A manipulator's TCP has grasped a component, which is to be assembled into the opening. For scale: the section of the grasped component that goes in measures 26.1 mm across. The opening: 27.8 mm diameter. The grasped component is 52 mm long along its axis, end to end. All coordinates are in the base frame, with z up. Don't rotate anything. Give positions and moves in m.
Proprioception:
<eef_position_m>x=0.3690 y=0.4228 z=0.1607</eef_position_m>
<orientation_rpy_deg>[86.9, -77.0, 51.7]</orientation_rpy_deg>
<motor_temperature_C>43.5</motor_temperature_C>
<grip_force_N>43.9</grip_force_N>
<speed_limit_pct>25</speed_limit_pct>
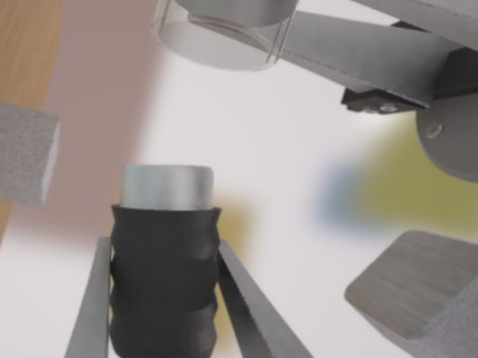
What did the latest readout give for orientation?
[86.9, -77.0, 51.7]
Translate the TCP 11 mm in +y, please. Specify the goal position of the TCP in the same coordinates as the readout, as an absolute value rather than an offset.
x=0.3690 y=0.4338 z=0.1607
